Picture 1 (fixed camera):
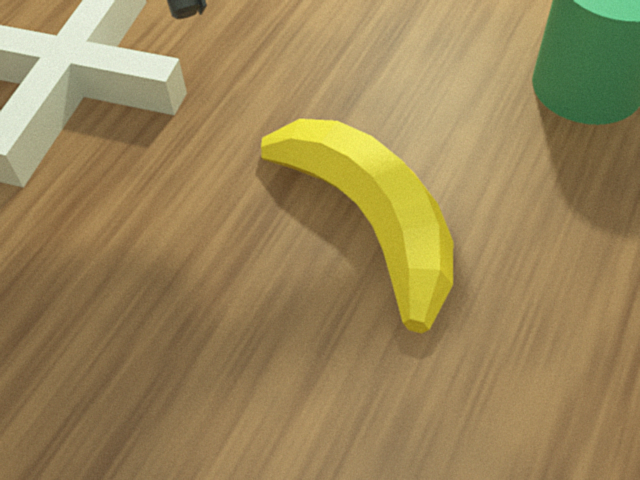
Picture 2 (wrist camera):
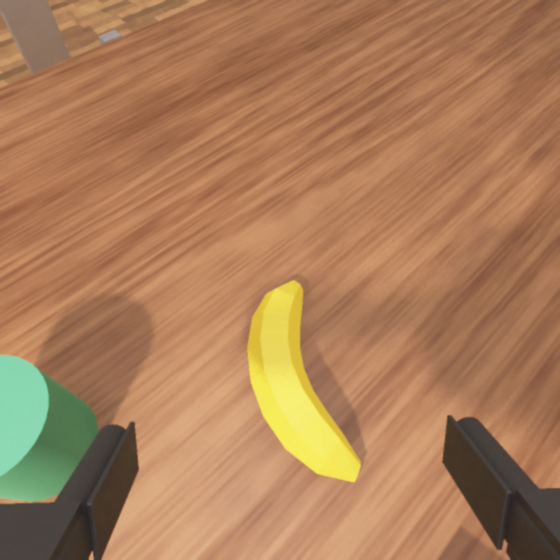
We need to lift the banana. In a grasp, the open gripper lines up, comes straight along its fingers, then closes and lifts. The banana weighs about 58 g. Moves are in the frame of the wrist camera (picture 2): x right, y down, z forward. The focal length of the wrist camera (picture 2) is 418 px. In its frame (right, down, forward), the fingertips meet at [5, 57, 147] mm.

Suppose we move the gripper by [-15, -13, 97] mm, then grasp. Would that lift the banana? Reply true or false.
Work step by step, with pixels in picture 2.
Open fingertips: [169, 356] and [354, 353]
Their height above the table: 13 mm
Way in: clear.
The fingers overlap it by 29 mm from their tips.
Width at the pads: 32 mm
Once gripped, the pads press on it about 15° from head-on.
Weight: about 58 g
Center of mass: [288, 372]
The pads can hold that.
Answer: true
